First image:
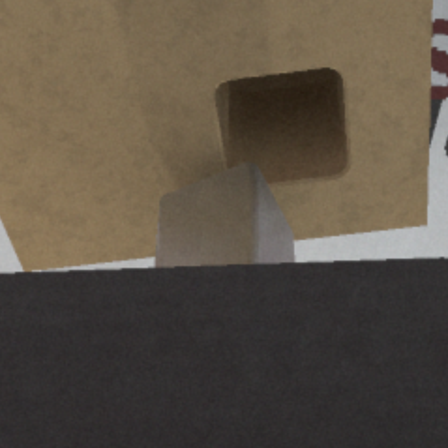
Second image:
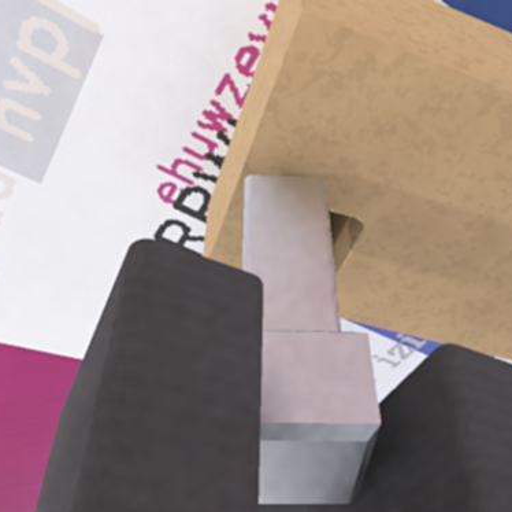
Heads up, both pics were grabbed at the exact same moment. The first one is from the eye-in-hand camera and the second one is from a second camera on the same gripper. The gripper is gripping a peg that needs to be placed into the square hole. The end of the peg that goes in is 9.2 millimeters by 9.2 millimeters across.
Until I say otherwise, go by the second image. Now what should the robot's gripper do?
Twist the peg 17 degrees clockwise, as seen from its back end. Shift the peg 0.36 cm right and 0.76 cm away from the camera. Then guide it straight in.
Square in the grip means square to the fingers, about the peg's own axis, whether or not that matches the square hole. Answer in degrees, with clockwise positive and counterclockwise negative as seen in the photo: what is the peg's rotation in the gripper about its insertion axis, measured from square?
-23°
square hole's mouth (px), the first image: (283, 132)
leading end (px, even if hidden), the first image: (227, 215)
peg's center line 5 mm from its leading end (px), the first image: (227, 252)
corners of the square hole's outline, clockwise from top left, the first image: (211, 84), (342, 67), (348, 175), (231, 189)
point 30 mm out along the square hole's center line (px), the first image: (304, 414)
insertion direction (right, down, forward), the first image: [-0.02, -0.77, 0.64]
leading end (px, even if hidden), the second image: (283, 206)
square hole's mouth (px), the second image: (313, 242)
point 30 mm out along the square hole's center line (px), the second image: (323, 444)
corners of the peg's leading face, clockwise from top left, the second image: (249, 175), (321, 178), (314, 234), (247, 231)
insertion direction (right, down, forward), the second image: [-0.02, -0.77, 0.64]
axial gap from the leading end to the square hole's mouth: 0.22 cm
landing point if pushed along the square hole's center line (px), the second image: (283, 194)
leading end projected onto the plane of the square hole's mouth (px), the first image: (227, 199)
